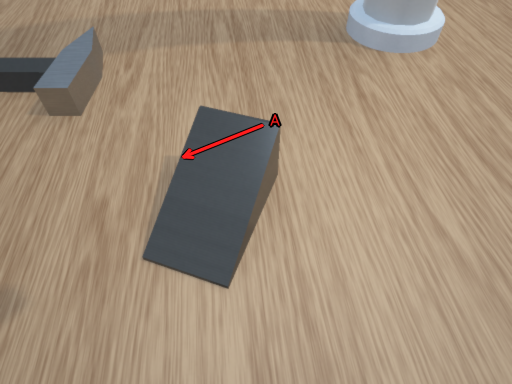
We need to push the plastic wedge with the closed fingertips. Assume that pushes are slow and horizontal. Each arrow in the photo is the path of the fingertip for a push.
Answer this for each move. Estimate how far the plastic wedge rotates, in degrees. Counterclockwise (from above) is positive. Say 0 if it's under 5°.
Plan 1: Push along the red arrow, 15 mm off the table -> 34
